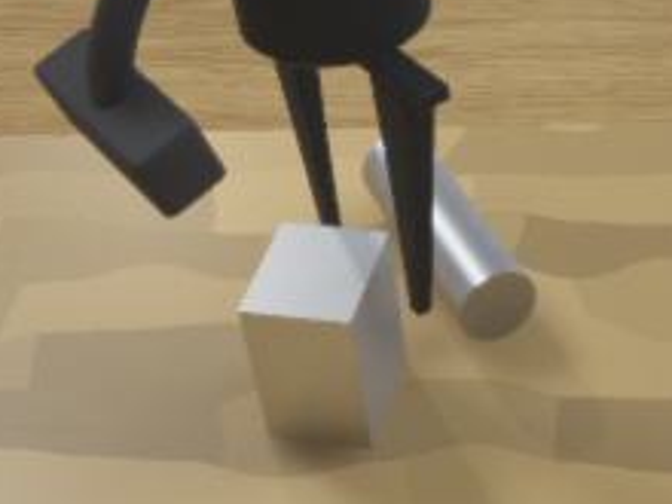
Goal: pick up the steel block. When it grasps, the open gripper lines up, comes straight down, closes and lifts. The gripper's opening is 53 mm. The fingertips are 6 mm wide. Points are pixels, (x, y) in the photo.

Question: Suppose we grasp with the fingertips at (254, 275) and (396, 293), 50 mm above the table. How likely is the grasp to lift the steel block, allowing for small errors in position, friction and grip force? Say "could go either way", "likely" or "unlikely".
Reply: likely
